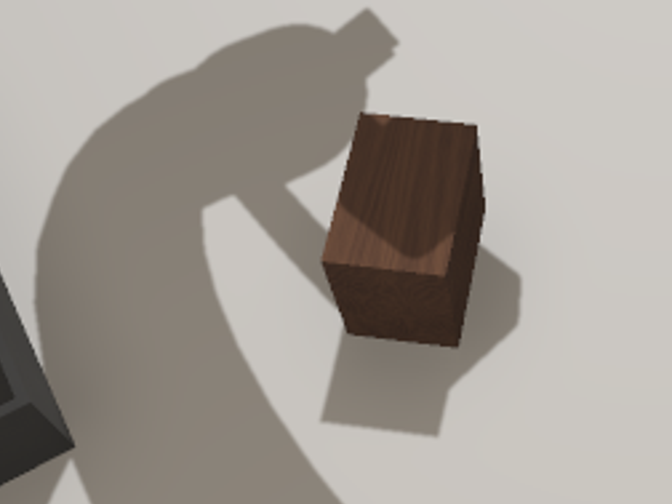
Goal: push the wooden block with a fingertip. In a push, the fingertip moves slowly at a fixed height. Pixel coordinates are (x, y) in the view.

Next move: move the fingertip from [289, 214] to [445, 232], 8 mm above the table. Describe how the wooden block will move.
It slides, and turns clockwise by about 45° (seen from above).
